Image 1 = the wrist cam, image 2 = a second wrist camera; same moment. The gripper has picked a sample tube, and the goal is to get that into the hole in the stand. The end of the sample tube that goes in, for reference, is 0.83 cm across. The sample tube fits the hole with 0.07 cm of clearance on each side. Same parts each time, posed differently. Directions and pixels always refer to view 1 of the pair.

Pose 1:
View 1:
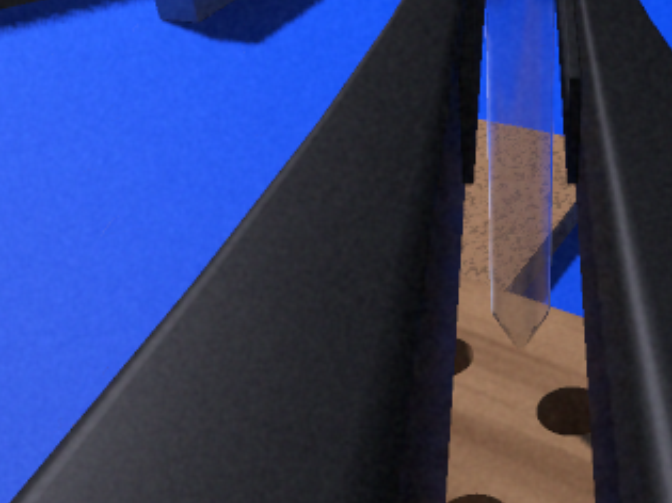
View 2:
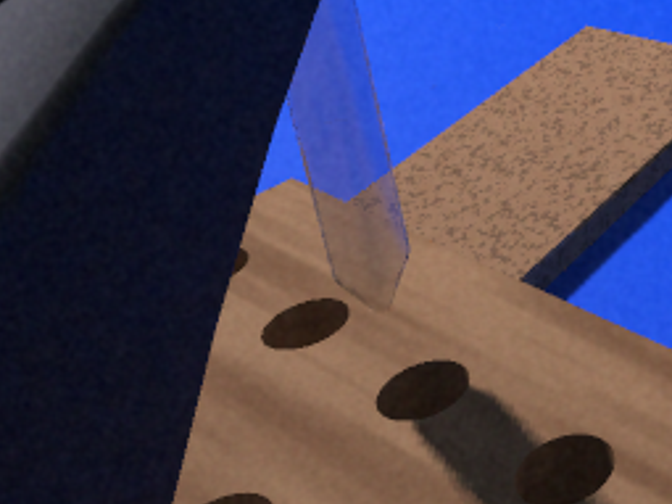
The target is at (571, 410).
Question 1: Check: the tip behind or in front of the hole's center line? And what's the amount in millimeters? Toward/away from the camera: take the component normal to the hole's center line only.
7.1 mm behind
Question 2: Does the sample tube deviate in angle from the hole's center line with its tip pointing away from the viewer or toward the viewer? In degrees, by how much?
16° away

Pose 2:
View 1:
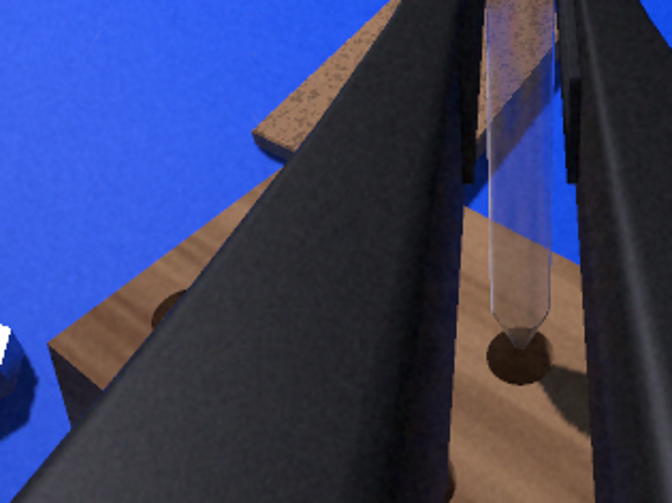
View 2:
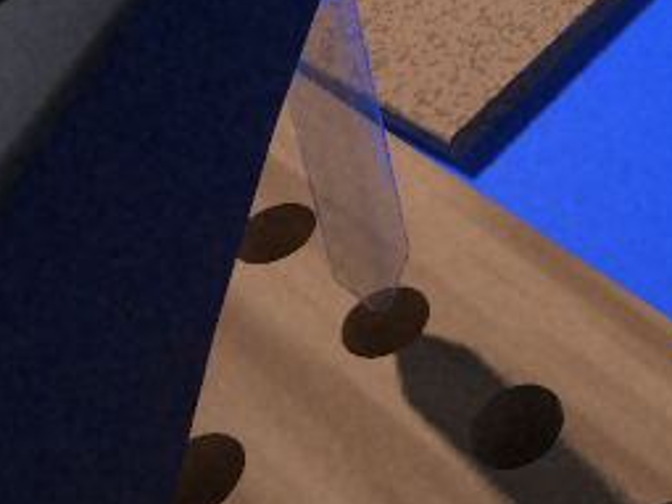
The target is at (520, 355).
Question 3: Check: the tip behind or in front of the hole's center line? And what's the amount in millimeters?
0.0 mm
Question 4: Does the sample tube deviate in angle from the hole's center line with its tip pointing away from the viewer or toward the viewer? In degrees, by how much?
0°

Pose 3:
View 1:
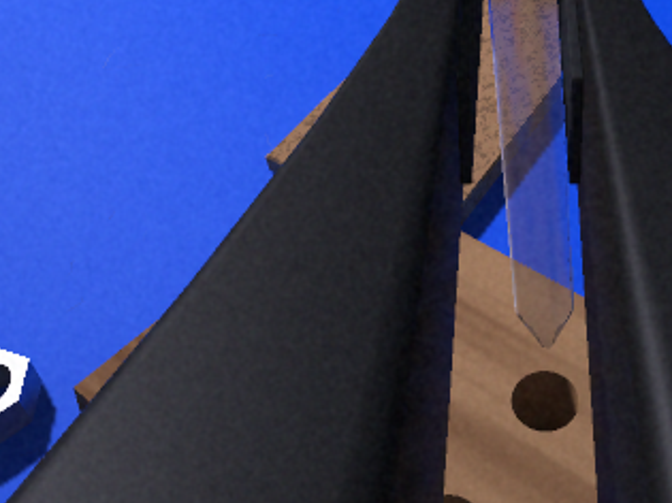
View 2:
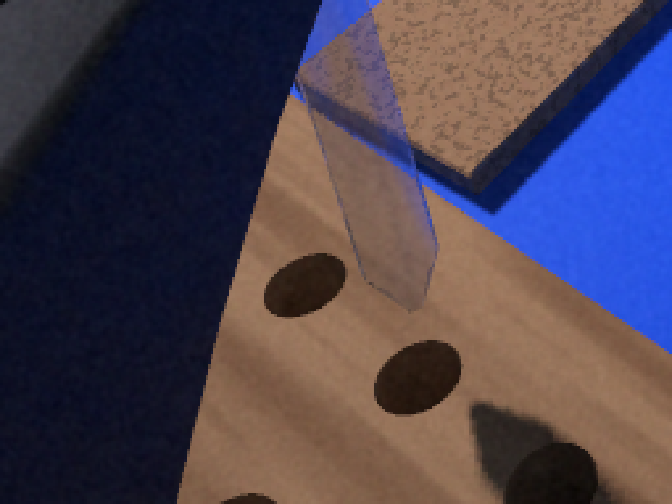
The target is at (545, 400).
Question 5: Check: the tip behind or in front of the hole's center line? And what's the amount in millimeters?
2.3 mm behind
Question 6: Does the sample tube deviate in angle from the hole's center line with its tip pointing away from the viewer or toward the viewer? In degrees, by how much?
0°

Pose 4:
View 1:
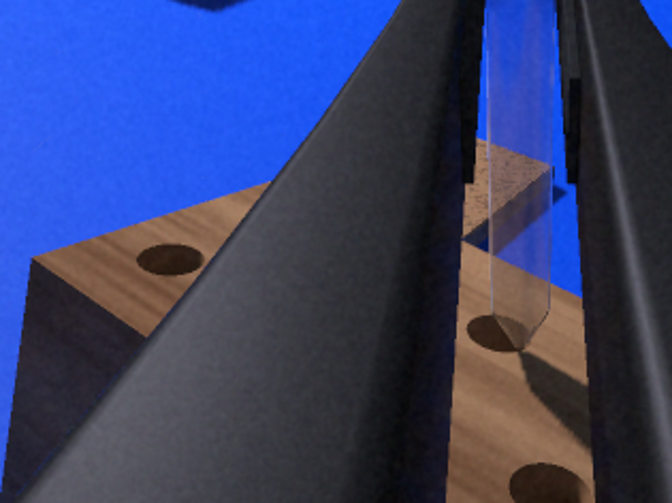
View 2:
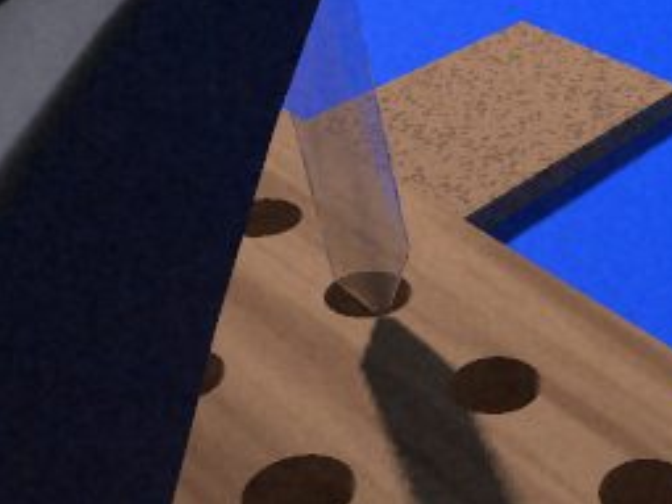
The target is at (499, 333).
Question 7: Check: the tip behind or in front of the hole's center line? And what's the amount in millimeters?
3.3 mm in front
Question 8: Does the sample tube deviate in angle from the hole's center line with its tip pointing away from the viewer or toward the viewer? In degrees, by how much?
21° away
